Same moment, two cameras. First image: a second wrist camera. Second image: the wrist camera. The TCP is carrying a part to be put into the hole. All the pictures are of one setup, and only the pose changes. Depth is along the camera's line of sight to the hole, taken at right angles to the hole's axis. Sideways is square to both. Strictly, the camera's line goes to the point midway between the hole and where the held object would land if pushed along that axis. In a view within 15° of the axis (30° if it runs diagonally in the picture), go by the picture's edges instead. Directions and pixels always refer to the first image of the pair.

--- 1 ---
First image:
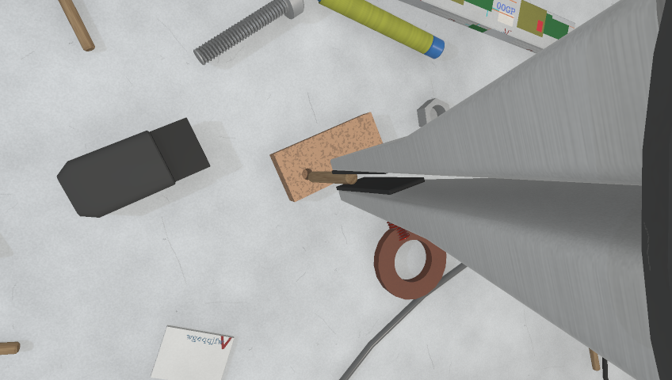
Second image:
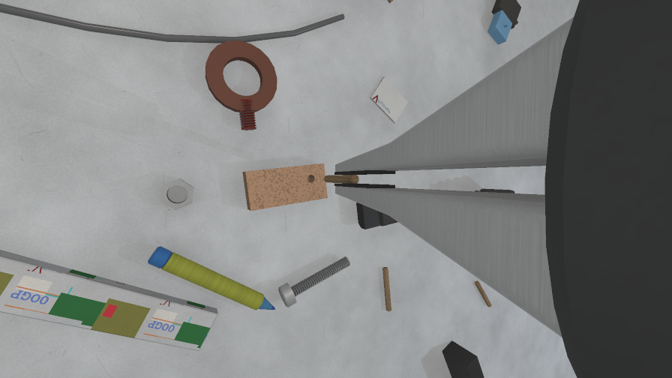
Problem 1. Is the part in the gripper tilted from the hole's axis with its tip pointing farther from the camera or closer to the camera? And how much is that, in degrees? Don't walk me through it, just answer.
Closer, 3.7 degrees
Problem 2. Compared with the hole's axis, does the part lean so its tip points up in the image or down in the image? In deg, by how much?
Down, 0.9 degrees
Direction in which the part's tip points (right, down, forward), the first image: [-0.41, -0.04, 0.91]
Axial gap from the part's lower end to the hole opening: 19 mm

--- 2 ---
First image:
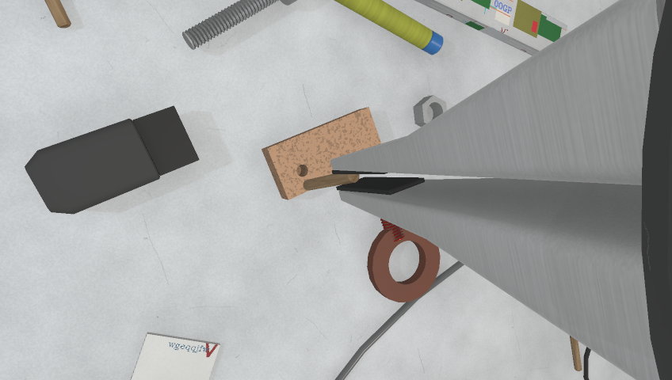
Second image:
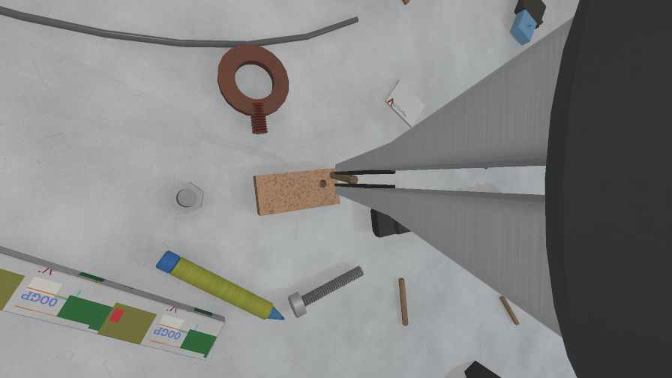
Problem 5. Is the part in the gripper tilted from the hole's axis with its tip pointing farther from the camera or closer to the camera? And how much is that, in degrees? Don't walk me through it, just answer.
Closer, 4.1 degrees
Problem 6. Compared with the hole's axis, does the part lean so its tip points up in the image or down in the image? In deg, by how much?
Down, 8.0 degrees
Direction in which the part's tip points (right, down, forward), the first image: [-0.49, 0.08, 0.87]
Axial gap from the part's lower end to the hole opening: 10 mm

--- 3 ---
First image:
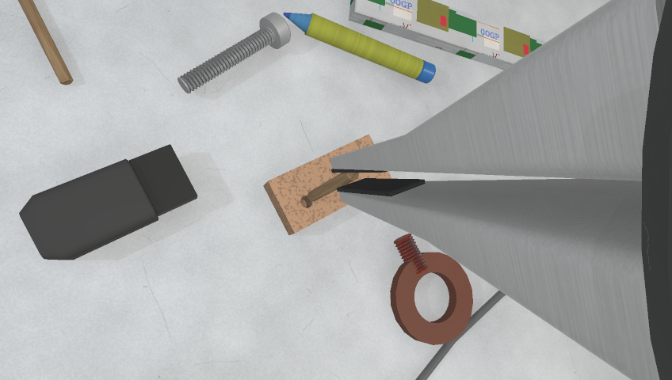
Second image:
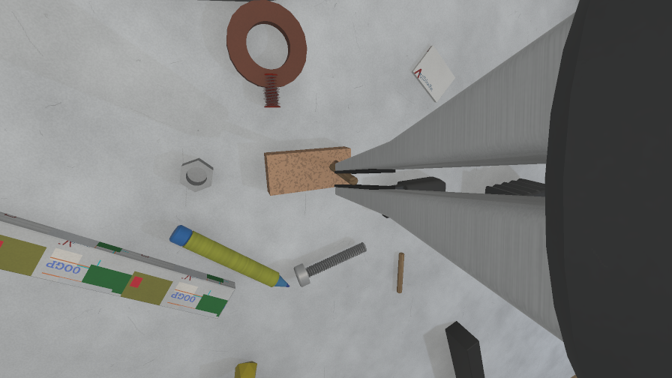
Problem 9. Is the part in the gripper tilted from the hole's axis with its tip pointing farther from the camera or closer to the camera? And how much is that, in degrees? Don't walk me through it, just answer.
Closer, 5.2 degrees
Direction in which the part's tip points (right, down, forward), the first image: [-0.42, 0.22, 0.88]
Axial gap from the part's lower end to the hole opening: 2 mm

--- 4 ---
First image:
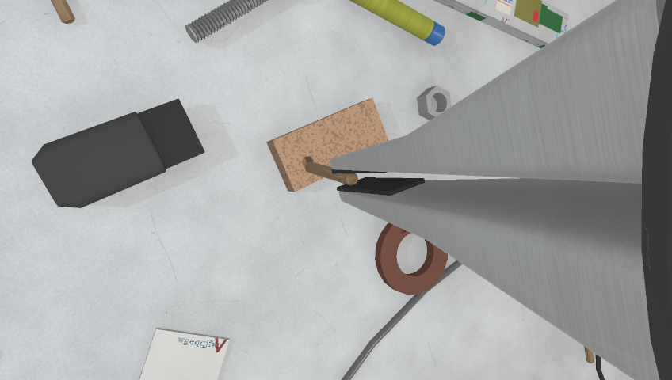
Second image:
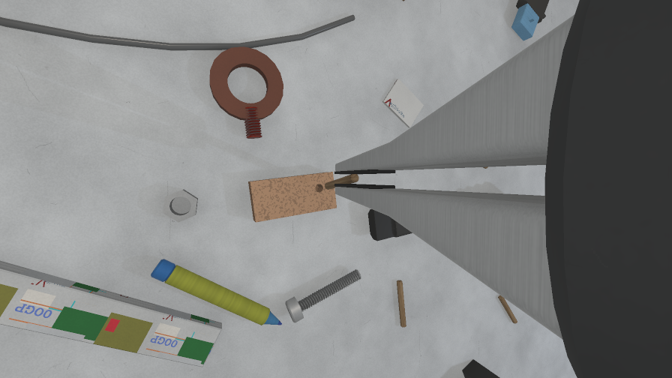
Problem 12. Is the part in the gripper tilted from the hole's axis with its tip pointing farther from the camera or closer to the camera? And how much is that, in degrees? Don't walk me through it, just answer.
Closer, 2.3 degrees
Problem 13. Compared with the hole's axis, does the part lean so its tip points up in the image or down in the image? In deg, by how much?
Up, 7.5 degrees
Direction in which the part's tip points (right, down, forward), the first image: [-0.45, -0.16, 0.88]
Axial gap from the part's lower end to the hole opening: 8 mm

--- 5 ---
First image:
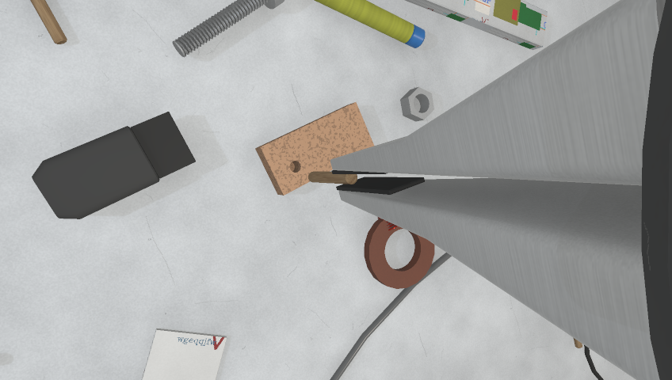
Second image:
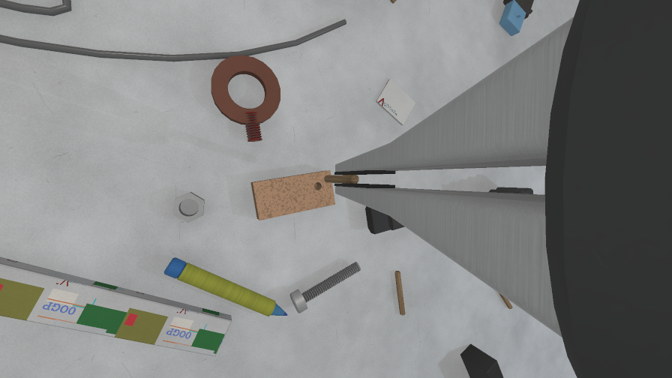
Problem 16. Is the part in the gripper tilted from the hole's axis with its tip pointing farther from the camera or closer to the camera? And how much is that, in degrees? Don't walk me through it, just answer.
0.0 degrees
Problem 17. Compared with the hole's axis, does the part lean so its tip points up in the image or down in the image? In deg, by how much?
0.0 degrees
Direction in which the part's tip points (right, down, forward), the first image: [-0.41, -0.04, 0.91]
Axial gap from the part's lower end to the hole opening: 18 mm
